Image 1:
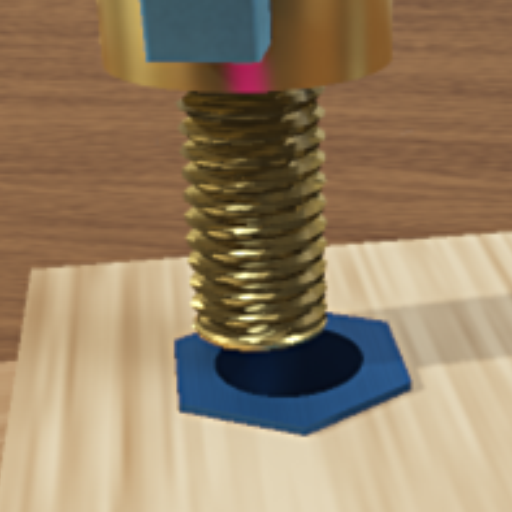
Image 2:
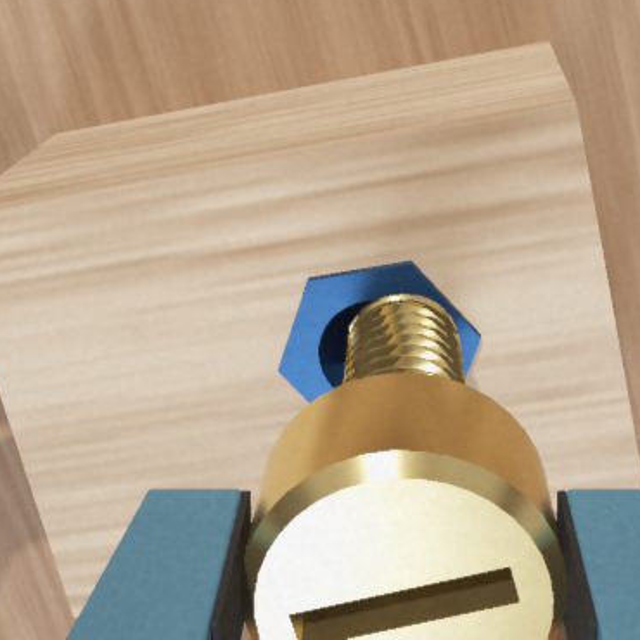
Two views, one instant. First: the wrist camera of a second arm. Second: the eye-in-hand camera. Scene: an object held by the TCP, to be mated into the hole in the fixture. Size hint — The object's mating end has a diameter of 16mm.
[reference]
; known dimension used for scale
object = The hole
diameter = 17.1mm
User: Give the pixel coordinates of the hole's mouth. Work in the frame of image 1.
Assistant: (289, 359)

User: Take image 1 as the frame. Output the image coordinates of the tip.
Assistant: (260, 324)

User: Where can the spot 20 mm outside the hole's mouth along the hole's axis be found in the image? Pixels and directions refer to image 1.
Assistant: (281, 195)

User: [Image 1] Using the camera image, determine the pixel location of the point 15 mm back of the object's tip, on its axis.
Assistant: (255, 201)

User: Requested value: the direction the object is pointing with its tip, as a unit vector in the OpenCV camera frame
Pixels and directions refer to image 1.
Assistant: [0.01, 0.90, 0.43]

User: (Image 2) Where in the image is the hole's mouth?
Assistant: (378, 355)

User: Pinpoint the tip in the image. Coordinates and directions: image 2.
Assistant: (404, 342)

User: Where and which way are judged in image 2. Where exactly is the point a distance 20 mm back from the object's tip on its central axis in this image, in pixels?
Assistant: (404, 435)

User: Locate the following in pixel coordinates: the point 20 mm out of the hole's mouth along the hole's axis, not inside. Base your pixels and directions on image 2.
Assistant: (363, 446)

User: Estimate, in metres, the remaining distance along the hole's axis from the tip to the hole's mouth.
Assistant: 0.0025 m

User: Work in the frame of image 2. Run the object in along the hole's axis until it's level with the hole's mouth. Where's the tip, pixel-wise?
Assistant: (405, 333)

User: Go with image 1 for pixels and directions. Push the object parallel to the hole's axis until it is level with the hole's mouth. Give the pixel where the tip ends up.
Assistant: (261, 343)

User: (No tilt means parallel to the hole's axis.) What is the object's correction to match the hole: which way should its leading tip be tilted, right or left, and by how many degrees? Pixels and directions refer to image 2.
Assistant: Right, 3.3 degrees

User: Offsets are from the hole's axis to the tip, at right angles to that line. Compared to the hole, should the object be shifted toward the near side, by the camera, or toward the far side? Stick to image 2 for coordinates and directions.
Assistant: Toward the far side, 4.0 mm.
